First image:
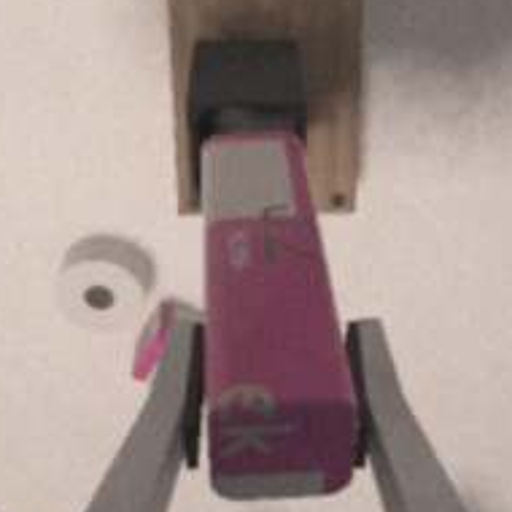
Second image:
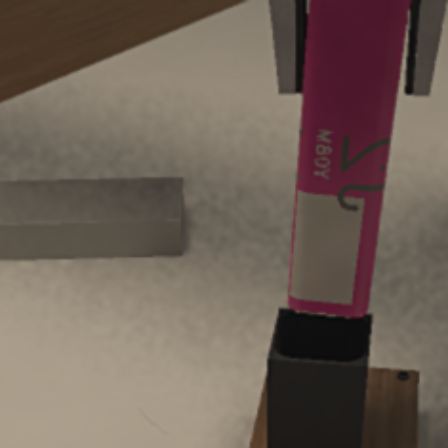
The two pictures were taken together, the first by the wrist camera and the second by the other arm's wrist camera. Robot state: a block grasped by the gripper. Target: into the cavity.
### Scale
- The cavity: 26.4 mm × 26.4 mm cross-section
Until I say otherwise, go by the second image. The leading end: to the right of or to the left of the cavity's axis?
Right
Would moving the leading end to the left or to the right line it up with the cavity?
Left
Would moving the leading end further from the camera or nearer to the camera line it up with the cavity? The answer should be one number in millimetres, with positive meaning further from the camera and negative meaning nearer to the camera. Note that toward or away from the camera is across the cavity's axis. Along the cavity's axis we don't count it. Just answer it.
-1.7
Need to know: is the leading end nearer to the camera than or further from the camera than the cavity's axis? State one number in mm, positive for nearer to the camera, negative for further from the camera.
-1.7
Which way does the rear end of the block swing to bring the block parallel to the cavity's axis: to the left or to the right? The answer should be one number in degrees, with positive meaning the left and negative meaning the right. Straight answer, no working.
2.6
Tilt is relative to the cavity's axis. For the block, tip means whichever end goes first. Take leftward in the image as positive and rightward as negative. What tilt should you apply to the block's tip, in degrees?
-2.6°
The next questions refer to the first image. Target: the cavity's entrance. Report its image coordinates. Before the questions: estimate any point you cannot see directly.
[247, 156]
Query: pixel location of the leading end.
[253, 175]
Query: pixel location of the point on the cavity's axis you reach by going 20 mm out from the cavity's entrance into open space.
[247, 198]
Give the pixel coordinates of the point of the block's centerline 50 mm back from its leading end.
[267, 308]
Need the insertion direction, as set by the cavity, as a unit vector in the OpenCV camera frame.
[0.02, -0.38, 0.92]
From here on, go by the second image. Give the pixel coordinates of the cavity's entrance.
[321, 335]
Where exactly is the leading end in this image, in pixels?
[329, 295]
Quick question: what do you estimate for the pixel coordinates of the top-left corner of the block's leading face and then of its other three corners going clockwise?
[295, 273], [367, 280], [364, 318], [288, 311]
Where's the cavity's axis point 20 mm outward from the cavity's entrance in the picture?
[324, 275]
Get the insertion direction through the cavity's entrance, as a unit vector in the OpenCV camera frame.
[0.01, 0.77, 0.64]
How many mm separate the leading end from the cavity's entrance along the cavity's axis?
12.6 mm
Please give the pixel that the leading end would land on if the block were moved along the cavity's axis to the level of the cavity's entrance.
[327, 332]
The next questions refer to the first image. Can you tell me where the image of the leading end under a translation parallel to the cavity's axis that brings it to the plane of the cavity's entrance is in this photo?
[252, 149]
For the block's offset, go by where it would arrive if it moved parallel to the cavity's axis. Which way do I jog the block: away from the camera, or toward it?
away
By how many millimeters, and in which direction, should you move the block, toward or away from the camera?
1.8 mm away from the camera
